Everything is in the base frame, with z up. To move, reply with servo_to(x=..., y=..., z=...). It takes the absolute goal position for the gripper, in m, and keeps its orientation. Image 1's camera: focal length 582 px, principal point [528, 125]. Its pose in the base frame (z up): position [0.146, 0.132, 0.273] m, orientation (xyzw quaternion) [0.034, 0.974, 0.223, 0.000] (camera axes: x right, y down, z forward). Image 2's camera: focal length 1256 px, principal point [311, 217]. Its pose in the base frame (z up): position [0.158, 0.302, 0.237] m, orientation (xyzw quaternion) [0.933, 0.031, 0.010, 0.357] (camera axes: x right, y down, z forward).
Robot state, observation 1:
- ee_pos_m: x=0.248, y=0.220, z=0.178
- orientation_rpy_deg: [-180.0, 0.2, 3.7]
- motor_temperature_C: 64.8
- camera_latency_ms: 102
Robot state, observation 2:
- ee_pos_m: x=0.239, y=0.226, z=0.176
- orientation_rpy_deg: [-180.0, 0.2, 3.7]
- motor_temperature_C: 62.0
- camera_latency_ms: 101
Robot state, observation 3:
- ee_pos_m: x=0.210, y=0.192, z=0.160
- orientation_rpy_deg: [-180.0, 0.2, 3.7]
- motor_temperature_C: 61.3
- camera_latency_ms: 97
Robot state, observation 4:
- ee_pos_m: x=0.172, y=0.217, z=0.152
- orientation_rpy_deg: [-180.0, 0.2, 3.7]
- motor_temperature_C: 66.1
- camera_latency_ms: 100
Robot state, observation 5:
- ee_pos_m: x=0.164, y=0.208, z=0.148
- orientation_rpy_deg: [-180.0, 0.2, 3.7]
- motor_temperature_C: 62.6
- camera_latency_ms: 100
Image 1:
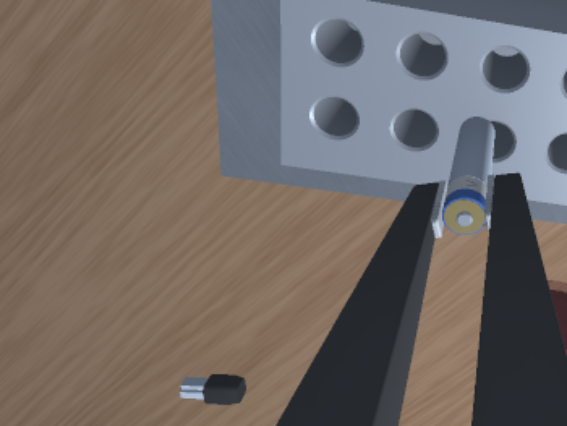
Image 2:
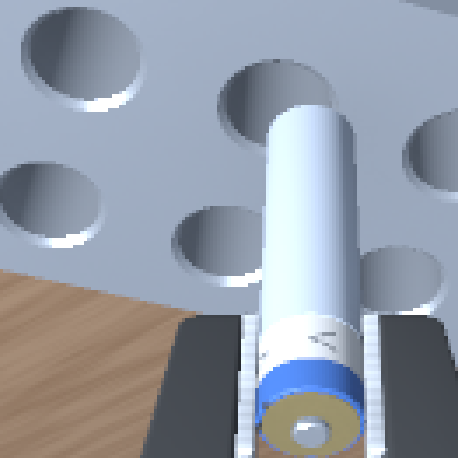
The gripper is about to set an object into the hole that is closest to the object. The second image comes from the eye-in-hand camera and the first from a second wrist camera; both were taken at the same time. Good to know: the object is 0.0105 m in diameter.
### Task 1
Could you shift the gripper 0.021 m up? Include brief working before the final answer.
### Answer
Now at x=0.164, y=0.208, z=0.148
Move by x=0.000, y=0.000, z=0.021
x: 0.164 + 0.000 = 0.164
y: 0.208 + 0.000 = 0.208
z: 0.148 + 0.021 = 0.169
Answer: servo_to(x=0.164, y=0.208, z=0.169)
